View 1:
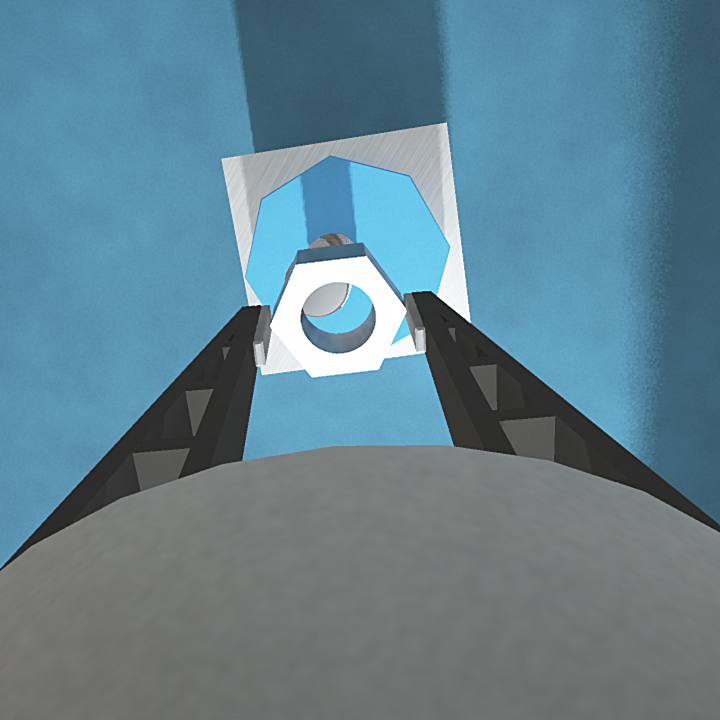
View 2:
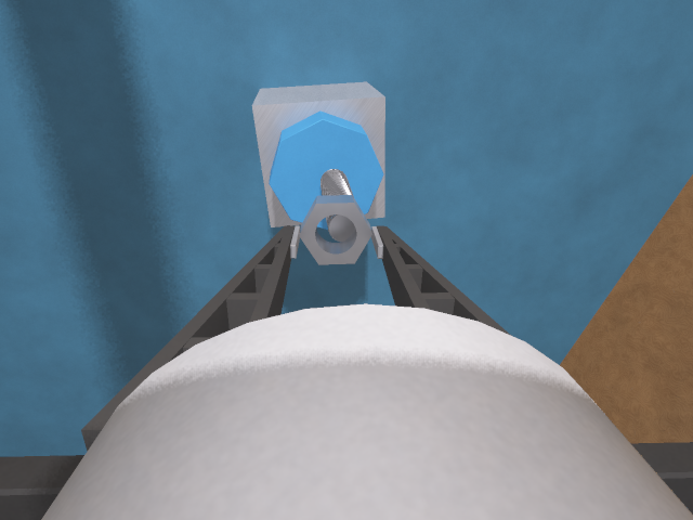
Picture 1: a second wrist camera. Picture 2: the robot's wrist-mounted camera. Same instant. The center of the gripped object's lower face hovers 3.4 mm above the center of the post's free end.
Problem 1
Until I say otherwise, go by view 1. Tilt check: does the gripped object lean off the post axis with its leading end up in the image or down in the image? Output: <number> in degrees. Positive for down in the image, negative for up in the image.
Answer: -8
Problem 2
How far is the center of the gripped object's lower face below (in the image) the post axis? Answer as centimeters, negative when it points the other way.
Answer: 0.3
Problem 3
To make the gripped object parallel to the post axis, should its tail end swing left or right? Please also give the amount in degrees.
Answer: 5 deg left
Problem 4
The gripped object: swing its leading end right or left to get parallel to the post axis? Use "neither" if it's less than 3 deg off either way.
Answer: Right
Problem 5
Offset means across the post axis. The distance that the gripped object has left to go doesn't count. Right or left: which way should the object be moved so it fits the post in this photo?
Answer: left
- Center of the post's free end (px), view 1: (316,285)
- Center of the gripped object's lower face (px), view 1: (337,299)
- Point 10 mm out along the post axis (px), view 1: (312,292)
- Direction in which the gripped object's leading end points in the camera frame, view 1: [-0.04, -0.37, 0.93]
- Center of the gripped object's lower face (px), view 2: (335,224)
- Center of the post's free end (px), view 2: (345,227)
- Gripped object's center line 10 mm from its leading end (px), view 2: (335,231)
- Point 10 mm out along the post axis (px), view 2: (348,237)
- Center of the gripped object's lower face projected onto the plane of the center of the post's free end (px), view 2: (334,221)
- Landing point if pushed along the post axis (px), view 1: (338,297)
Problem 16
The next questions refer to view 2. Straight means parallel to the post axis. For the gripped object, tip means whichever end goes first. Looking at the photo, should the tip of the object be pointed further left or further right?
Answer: It should be pointed further left.
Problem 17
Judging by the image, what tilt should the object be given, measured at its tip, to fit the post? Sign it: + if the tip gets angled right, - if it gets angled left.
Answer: -2°
